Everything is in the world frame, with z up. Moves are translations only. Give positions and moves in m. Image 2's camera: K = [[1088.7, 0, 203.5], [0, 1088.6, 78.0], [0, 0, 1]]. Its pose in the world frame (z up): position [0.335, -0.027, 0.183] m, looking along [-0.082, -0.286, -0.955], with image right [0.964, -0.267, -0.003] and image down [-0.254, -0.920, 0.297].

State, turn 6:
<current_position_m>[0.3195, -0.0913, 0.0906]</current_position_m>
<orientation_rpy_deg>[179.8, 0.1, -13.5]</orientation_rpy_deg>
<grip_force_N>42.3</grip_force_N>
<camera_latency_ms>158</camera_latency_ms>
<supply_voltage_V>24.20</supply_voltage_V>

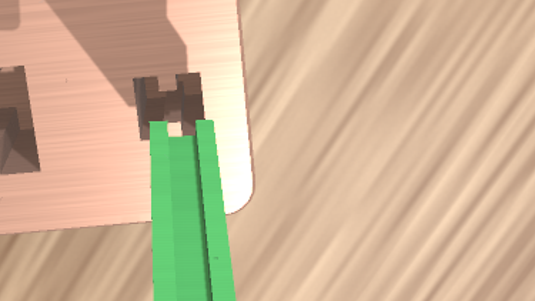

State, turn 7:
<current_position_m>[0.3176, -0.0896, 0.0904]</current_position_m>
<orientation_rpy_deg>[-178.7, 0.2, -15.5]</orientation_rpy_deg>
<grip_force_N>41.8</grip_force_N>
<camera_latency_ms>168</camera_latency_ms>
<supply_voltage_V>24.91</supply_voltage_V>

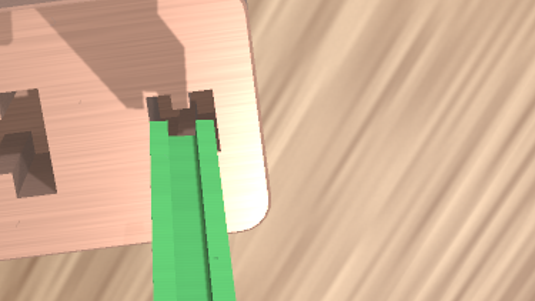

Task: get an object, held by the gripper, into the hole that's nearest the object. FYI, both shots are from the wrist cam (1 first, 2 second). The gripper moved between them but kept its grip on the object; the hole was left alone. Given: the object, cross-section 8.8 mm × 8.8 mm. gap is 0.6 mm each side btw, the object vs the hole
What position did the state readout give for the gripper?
[0.3176, -0.0896, 0.0904]
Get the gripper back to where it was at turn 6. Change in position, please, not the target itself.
[0.0019, -0.0017, 0.0002]
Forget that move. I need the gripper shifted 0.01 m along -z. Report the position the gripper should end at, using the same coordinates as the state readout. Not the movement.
[0.3176, -0.0896, 0.0804]
